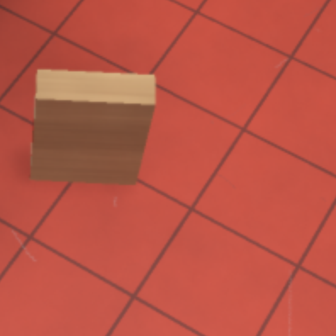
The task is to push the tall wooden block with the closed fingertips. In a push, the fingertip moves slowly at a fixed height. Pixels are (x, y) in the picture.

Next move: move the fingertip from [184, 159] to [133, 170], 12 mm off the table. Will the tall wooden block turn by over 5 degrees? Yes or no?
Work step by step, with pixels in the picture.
In the picture, it goes mostly left.
The center of mass is at [89, 130]. Projected to the push's height, it's at [85, 155].
The push's line passes below the center of mass.
Pushing left, below the center of mass, turns it clockwise.
Answer: Yes
